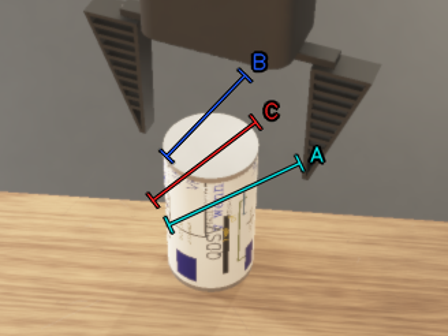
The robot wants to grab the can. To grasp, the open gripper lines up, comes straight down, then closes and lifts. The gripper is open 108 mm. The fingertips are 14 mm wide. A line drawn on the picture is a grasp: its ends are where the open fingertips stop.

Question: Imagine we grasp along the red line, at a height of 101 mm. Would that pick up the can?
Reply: Yes.
